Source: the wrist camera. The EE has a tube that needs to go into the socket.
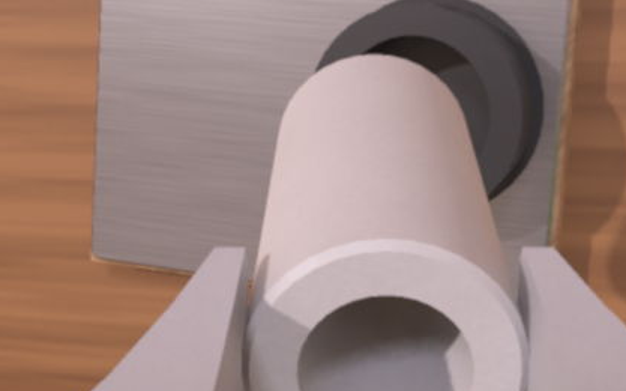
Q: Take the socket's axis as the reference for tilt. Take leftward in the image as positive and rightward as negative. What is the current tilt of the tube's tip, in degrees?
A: 16°

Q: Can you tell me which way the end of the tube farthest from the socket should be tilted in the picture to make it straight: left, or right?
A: Left

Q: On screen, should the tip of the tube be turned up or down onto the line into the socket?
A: down

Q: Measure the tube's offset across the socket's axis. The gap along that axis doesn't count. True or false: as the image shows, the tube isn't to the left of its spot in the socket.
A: True

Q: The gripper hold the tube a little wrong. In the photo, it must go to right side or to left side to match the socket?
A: Left side
